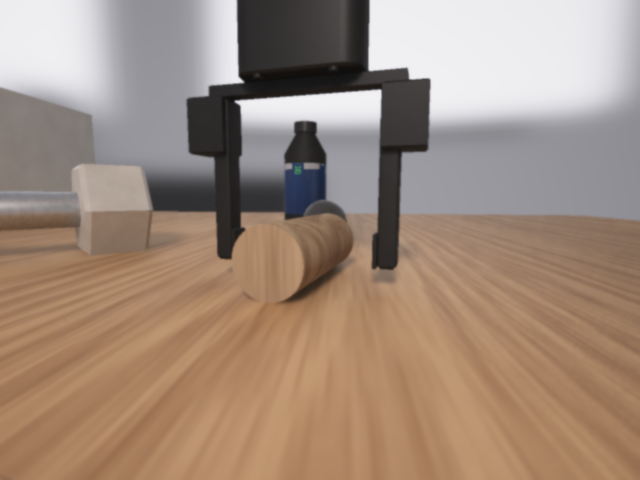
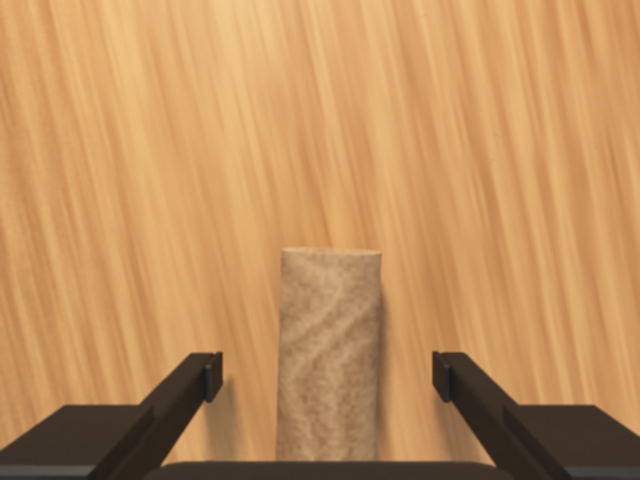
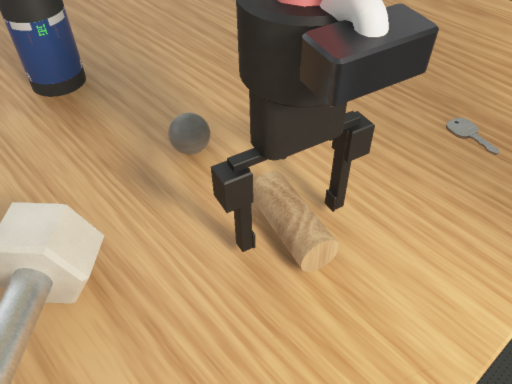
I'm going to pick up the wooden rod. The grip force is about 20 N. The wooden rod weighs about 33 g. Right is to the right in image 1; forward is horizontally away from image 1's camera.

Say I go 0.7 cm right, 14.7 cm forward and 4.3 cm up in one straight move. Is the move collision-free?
Yes
